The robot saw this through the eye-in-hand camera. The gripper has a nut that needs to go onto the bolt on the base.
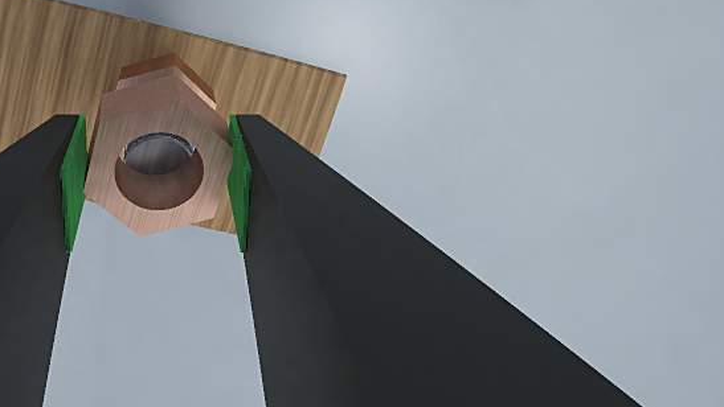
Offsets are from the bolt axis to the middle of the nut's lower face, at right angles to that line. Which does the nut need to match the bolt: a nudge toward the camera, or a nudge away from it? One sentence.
It needs a nudge away from the camera.
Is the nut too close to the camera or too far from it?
Too close
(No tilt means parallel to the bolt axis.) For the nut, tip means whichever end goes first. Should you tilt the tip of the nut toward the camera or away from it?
away
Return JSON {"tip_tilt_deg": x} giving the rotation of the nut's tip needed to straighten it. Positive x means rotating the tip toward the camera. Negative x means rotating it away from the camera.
{"tip_tilt_deg": -5}
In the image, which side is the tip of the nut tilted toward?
Left
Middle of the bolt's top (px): (159, 170)
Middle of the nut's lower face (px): (155, 139)
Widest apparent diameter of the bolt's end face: 68 px
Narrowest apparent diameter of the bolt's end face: 62 px
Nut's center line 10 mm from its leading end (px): (158, 163)
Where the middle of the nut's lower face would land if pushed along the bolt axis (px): (155, 134)
